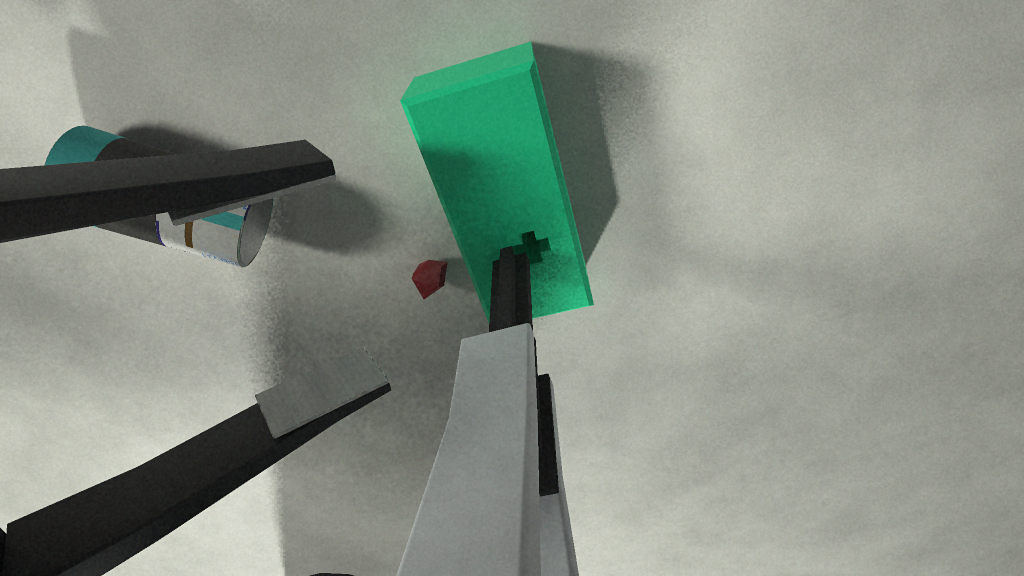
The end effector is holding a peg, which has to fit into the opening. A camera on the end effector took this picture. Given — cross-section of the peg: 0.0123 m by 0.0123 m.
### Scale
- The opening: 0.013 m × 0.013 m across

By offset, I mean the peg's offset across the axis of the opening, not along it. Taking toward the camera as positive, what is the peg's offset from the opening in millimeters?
-3.8 mm
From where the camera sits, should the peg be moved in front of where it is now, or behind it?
in front
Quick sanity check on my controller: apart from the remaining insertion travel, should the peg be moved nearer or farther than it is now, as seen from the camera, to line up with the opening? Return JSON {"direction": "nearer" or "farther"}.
{"direction": "nearer"}
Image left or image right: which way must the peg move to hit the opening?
Image right
